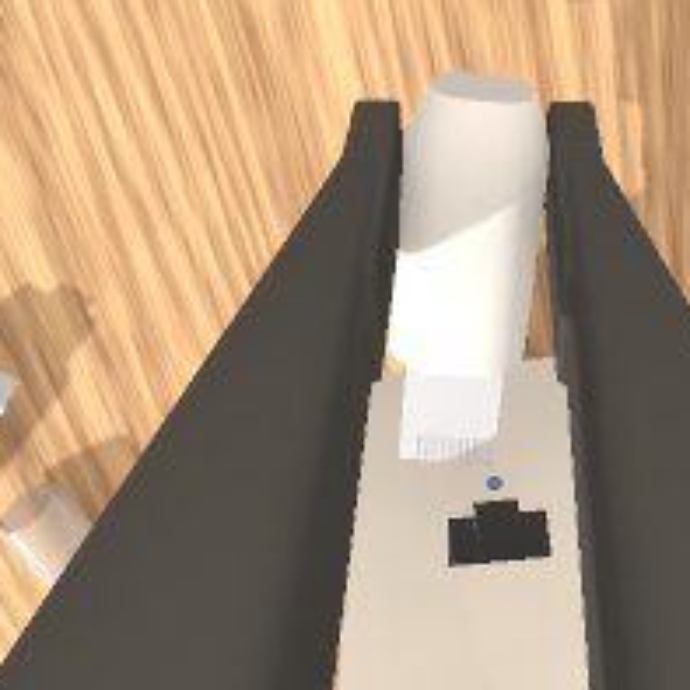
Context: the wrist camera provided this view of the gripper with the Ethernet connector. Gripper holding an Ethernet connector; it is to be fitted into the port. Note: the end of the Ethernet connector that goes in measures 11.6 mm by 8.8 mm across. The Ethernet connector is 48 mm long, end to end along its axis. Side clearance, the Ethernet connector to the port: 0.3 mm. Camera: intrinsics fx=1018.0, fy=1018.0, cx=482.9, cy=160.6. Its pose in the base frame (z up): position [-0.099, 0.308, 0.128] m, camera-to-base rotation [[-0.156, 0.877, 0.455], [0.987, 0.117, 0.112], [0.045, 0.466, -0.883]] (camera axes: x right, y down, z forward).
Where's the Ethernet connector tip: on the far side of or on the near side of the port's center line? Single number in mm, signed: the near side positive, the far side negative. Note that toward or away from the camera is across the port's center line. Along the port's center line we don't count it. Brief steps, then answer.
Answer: Tip at (446, 446), port at (498, 537)
Gap along the axis ≈ 5.9 mm
Pushed straight in, it lands at (450, 480)
Its miss has a component of 63.4 px to the far side
Scale that way ≈ 6.13 px/mm
Offset = 63.4 / 6.13 = 10.3 mm
Answer: -10.3
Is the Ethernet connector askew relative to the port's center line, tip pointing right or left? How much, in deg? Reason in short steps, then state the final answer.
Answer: Tip at (446, 446)
30 mm back along its center line: (468, 233)
If it were straight, that would be at (419, 247)
The difference has a component of 50.4 px right
At about 8.75 px/mm, that's 50.4 / 8.75 = 5.8 mm
Its rear end leans asin(5.8 / 30) = 11° that way, so its tip points left
Answer: left, 11°
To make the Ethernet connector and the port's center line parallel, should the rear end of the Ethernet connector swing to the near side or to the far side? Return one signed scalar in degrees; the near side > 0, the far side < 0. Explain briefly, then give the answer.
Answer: If it were straight, the Ethernet connector would be seen about 47° from end-on
It's seen about 53° from end-on
Its rear end leans 53 - 47 = 6° to the far side, so its tip points to the near side
Answer: 6
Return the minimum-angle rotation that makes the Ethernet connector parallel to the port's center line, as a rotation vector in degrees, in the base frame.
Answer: [-1, 6, 11]
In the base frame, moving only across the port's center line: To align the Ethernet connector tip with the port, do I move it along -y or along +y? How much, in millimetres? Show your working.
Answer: Move right ≈ 5.0 mm, along [-0.24, 0.97, -0.06]
Move to the far side ≈ -10.3 mm, along [0.01, -0.06, -1.00]
y: 5.0 × 0.97 + -10.3 × -0.06 = 5.5 mm
Answer: +y, 5.5 mm
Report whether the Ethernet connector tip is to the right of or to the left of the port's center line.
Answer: left
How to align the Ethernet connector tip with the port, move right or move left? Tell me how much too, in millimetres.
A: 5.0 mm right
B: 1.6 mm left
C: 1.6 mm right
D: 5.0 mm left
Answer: A
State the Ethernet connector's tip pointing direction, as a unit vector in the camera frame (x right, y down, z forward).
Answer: [-0.10, 0.92, 0.37]
